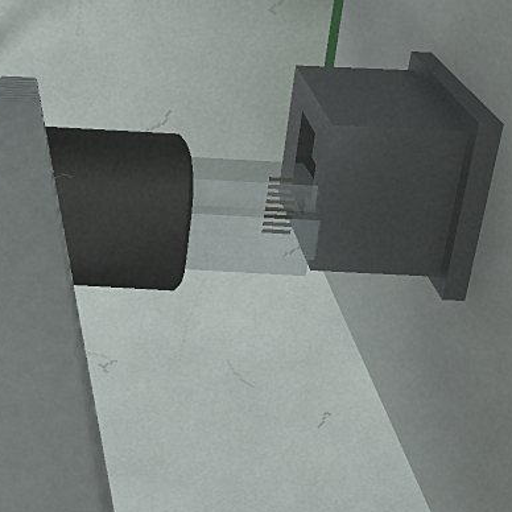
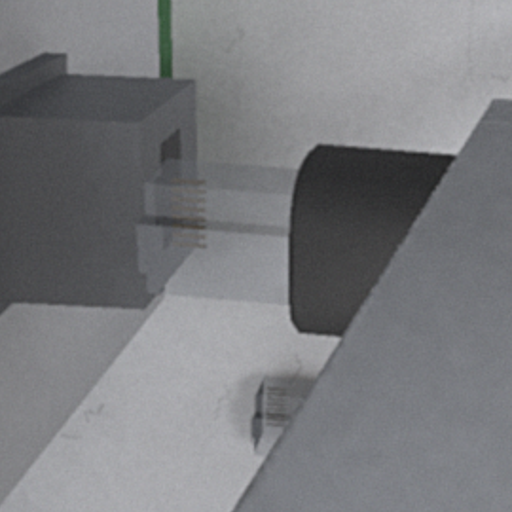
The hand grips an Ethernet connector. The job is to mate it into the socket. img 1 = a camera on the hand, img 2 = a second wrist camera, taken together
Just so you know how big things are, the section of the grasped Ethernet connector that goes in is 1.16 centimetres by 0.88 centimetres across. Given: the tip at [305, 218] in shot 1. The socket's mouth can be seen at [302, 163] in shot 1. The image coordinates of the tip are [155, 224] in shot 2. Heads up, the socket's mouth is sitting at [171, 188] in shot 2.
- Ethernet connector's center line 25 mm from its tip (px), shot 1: [97, 207]
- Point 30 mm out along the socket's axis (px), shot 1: [75, 152]
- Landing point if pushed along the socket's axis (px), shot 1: [327, 220]
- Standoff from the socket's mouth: 3 mm
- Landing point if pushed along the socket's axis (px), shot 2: [129, 223]
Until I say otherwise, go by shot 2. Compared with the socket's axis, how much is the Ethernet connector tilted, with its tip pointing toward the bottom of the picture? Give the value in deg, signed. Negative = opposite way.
-2
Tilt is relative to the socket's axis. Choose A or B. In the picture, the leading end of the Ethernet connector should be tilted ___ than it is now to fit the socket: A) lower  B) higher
A
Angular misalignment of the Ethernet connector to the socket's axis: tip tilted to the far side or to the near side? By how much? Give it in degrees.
Far side, 1°
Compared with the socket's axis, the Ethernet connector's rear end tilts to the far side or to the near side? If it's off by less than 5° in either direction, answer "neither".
neither
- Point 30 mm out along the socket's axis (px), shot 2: [442, 200]
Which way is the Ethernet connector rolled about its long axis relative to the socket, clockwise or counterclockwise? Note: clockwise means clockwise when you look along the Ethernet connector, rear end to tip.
Counterclockwise
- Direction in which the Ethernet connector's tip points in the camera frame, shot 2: [-0.99, -0.07, 0.07]
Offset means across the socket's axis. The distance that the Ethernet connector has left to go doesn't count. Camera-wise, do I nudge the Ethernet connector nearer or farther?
farther
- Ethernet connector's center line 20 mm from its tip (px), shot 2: [354, 241]
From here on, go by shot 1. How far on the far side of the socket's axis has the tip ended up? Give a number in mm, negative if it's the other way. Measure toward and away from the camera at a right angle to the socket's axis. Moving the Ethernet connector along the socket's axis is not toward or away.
-12
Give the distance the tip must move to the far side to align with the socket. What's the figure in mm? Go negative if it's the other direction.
12
